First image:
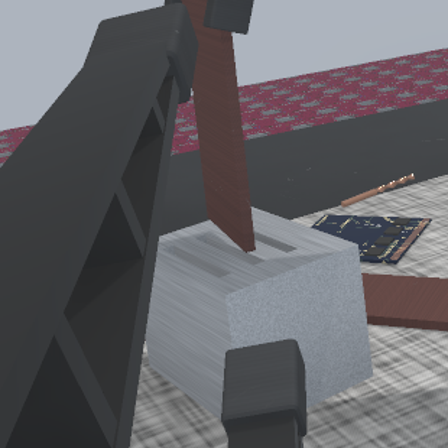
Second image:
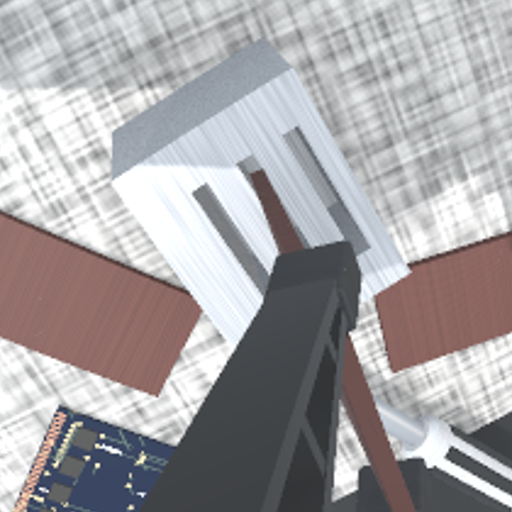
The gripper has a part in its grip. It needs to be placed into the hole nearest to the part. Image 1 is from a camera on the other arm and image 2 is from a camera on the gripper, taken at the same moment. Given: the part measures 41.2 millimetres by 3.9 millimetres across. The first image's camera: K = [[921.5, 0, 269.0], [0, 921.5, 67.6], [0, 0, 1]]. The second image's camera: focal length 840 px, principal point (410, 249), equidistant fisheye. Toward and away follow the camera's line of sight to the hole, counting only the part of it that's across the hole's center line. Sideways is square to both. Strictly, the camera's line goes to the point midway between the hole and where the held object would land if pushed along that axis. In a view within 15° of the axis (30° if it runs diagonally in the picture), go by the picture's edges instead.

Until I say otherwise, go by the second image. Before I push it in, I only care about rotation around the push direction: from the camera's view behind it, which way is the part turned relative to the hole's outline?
Clockwise
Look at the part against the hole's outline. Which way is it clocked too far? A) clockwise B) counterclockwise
A
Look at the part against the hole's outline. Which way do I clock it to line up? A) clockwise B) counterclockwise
B
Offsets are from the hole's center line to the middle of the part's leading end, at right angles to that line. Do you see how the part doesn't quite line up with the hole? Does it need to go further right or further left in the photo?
It needs to go further right.
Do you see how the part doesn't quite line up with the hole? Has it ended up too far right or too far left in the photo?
It's ended up too far left.
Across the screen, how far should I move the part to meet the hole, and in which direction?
2.8 mm to the right
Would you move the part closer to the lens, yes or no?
Yes
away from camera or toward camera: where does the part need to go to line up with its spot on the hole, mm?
toward camera, 2.6 mm
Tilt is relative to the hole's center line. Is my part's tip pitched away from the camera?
Yes.
